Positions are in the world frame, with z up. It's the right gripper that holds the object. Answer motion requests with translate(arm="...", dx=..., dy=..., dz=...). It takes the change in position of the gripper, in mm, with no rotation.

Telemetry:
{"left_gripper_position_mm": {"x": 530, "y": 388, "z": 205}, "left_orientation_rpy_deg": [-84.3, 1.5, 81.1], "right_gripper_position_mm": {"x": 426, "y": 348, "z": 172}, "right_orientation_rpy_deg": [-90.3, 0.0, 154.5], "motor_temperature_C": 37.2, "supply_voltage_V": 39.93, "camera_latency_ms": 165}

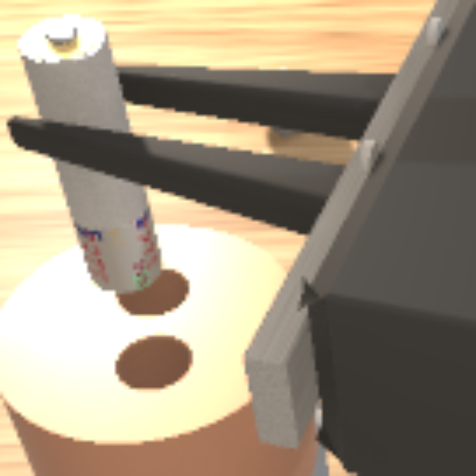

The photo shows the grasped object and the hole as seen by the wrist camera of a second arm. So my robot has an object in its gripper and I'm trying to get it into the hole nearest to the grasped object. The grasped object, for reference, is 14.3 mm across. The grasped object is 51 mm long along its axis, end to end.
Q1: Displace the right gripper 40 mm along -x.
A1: translate(arm="right", dx=-40, dy=0, dz=0)
